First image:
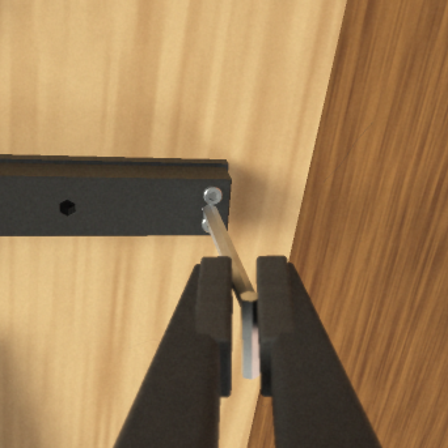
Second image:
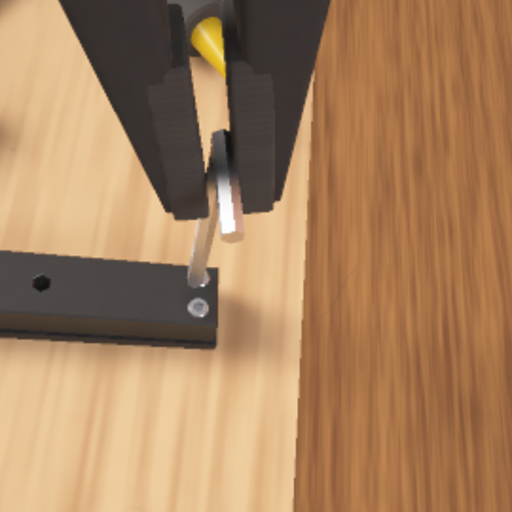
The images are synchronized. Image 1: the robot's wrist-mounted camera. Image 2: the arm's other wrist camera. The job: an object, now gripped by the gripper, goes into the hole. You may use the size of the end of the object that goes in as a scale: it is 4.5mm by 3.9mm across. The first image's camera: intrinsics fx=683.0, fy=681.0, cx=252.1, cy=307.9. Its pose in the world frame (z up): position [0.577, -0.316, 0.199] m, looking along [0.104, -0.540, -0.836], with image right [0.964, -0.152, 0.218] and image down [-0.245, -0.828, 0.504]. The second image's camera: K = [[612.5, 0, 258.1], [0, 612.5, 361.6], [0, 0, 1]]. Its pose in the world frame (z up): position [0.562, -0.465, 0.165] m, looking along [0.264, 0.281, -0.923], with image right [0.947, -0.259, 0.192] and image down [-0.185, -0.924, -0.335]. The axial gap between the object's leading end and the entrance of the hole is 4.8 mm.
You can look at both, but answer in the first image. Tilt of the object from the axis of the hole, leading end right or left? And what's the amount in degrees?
0°

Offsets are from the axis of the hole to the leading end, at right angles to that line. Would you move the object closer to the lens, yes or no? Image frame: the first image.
Yes

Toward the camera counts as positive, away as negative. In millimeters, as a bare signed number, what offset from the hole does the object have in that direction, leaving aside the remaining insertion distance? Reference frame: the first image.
-6.4

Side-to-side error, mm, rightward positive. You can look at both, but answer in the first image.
38.4 mm
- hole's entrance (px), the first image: (67, 208)
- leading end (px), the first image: (209, 210)
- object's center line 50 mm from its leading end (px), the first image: (246, 296)
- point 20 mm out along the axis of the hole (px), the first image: (67, 238)
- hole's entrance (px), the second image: (41, 283)
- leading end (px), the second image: (194, 281)
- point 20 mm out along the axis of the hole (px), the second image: (29, 243)
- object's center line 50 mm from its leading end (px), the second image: (220, 159)
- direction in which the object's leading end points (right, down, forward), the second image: [-0.19, 0.33, 0.92]
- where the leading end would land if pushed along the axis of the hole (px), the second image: (193, 289)
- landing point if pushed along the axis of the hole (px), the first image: (206, 204)
